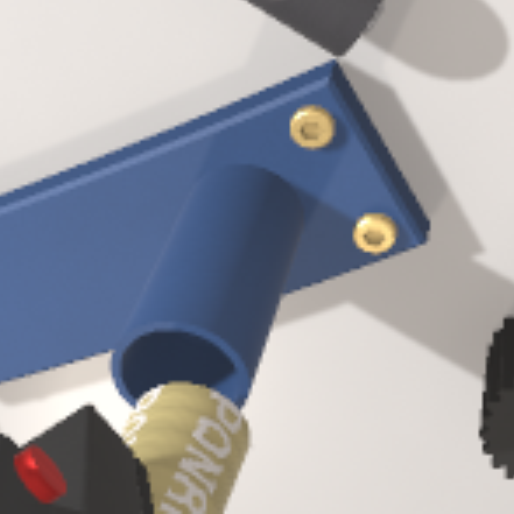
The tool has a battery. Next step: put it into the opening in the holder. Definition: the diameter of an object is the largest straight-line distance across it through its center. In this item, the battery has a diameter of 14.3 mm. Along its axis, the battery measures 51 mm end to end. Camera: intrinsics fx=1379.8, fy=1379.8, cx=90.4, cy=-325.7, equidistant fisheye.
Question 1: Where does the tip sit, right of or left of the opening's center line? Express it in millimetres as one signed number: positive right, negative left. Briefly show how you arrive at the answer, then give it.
Tip at [192, 427], opening at [179, 377]
Gap along the axis ≈ 6.3 mm
Pushed straight in, it lands at [204, 395]
Its miss has a component of 30.3 px right
Scale that way ≈ 8.2 px/mm
Offset = 30.3 / 8.2 = 3.7 mm
Answer: 3.7
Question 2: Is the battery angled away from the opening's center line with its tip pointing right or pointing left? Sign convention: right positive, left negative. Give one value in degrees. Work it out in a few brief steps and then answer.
Tip at [192, 427]
10 mm back along its center line: [168, 479]
If it were straight, that would be at [170, 482]
The difference has a component of 2.7 px left
At about 8.87 px/mm, that's 2.7 / 8.87 = 0.3 mm
Its rear end leans asin(0.3 / 10) = 2° that way, so its tip points right
Answer: 2
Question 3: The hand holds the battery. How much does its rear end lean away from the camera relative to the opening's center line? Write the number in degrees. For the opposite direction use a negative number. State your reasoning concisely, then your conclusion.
Tip at [192, 427]
10 mm back along its center line: [168, 479]
If it were straight, that would be at [170, 482]
The difference has a component of 1.3 px toward the camera
At about 6.02 px/mm, that's 1.3 / 6.02 = 0.2 mm
Its rear end leans asin(0.2 / 10) = 1° that way, so its tip points away from the camera
Answer: -1
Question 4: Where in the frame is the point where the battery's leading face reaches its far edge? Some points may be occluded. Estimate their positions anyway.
[175, 466]
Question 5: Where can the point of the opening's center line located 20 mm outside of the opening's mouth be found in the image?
[133, 483]
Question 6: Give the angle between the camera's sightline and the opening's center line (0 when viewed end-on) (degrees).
41
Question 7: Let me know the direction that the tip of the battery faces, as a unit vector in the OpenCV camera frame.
[0.32, -0.14, 0.94]
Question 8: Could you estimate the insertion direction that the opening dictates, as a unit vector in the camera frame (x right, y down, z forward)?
[0.30, -0.17, 0.94]
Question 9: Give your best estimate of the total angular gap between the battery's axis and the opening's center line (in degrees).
2
